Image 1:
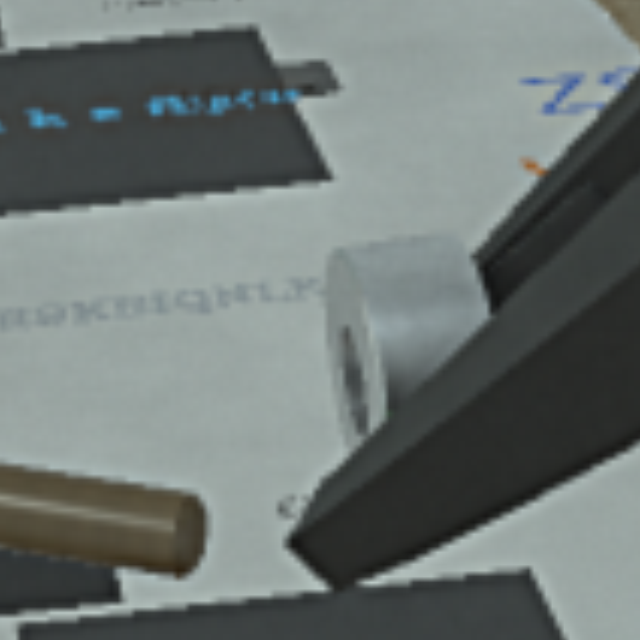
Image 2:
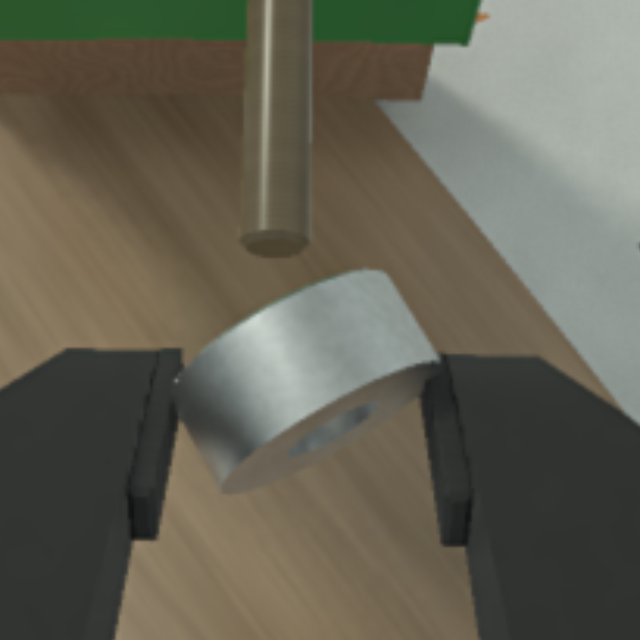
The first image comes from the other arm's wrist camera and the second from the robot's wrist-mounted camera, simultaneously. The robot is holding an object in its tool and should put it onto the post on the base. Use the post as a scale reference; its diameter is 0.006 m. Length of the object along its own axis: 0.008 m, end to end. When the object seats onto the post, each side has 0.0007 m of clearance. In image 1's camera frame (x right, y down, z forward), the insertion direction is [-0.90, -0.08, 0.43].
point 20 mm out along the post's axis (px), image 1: x=481, y=582
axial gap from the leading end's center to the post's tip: 11.6 mm
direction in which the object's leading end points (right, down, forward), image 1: [-0.99, 0.14, -0.03]
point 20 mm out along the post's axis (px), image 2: x=269, y=482

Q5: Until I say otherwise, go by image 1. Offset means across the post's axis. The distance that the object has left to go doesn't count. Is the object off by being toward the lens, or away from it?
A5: Toward the lens, 6.3 mm.
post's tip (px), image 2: x=274, y=248
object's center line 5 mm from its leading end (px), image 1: x=429, y=372
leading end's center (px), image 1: x=354, y=383

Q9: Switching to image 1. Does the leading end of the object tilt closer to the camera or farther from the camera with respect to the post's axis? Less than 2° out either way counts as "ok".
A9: closer

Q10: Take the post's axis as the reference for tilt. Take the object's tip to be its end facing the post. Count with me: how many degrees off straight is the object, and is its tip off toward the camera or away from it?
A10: 25 degrees, toward the camera.
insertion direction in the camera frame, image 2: [0.02, -0.96, 0.27]
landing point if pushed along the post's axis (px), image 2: x=282, y=189
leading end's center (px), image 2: x=279, y=338
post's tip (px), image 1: x=196, y=536
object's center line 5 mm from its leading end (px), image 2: x=313, y=397

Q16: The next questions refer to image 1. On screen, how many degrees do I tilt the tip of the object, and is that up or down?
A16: 17°, up

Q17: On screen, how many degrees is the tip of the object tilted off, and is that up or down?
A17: 17°, down
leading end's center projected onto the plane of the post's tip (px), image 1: x=188, y=362

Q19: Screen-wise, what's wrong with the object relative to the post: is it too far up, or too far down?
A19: It's too far up on the screen.

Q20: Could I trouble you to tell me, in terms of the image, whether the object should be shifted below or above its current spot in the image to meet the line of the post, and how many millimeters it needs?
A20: Below, 11.7 mm

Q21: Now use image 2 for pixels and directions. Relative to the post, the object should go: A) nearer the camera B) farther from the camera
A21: B

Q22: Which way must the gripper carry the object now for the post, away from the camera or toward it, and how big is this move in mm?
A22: Away from the camera, 13.2 mm.
